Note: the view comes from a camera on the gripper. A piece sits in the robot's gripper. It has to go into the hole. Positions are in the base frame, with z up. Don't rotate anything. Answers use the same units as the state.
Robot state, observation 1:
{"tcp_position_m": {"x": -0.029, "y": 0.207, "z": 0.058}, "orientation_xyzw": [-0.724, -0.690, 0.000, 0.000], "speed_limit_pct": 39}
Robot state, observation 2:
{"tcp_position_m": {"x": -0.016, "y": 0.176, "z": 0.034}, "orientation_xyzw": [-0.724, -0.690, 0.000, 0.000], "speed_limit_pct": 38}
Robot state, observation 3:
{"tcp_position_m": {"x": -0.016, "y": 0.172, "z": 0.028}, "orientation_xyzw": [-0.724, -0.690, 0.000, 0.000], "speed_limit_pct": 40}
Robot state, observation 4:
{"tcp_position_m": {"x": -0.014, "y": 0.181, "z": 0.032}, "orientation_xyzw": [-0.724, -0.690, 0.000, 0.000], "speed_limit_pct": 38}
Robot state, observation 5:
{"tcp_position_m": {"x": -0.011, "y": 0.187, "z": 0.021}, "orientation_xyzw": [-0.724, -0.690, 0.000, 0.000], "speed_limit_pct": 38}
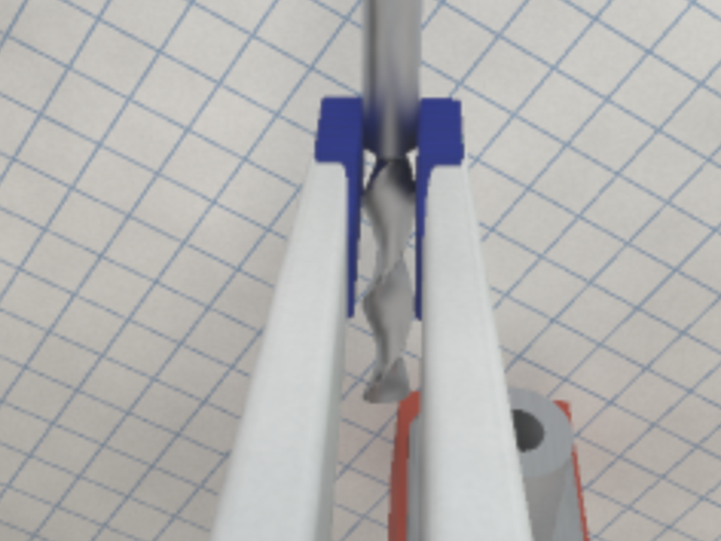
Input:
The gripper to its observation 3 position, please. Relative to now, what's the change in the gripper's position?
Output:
{"x": -0.005, "y": -0.015, "z": 0.007}
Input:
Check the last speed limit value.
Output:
38%
